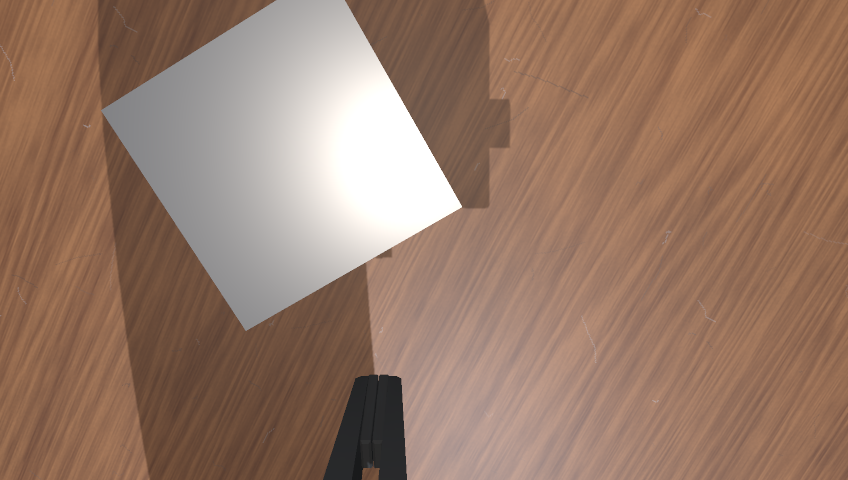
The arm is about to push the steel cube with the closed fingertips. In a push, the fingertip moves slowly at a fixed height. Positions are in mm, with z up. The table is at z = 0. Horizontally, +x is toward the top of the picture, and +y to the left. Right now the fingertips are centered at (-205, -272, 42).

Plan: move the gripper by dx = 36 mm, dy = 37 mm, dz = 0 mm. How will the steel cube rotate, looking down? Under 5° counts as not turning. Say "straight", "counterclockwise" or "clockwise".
clockwise
